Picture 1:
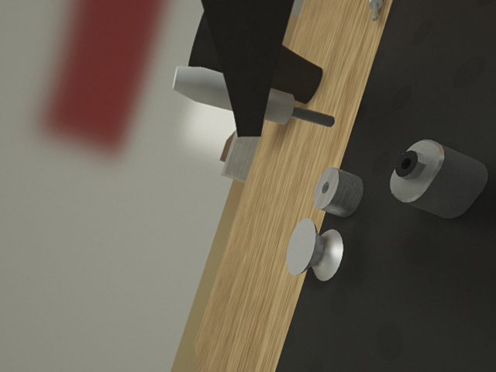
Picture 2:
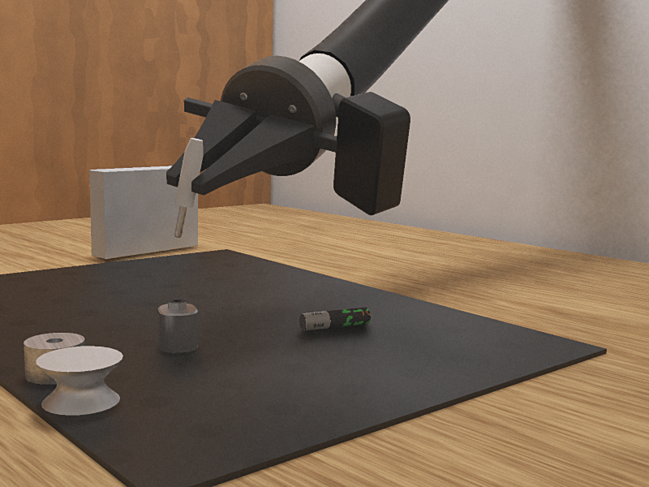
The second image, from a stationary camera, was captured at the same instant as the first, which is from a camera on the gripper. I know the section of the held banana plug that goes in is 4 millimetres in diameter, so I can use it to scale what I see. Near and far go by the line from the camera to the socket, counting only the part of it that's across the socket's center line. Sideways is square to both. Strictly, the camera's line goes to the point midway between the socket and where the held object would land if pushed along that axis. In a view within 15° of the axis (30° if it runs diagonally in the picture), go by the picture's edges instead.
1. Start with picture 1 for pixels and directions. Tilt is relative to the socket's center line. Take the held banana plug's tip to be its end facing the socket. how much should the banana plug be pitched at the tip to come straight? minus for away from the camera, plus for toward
+10°
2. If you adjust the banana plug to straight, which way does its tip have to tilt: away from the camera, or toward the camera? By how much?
Toward the camera, 10 degrees
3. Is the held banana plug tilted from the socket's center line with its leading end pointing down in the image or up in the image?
Up
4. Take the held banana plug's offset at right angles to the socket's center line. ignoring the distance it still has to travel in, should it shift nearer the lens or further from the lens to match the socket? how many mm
further from the lens, 1.1 mm
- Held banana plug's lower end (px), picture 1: x=332, y=122
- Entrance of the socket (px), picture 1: x=406, y=163
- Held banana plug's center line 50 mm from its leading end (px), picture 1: x=189, y=82
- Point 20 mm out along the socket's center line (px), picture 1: x=362, y=145
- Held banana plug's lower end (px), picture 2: x=177, y=236
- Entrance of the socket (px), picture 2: x=177, y=300
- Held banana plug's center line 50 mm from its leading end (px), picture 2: x=195, y=147
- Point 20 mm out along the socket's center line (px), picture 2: x=176, y=264
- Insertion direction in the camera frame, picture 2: [-0.02, 0.99, 0.17]
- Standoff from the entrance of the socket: 34.8 mm
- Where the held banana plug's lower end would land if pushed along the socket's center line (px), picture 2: x=178, y=299
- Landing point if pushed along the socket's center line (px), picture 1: x=412, y=156
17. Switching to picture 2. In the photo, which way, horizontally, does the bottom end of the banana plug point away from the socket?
Left
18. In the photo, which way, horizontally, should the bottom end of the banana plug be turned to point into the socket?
Right
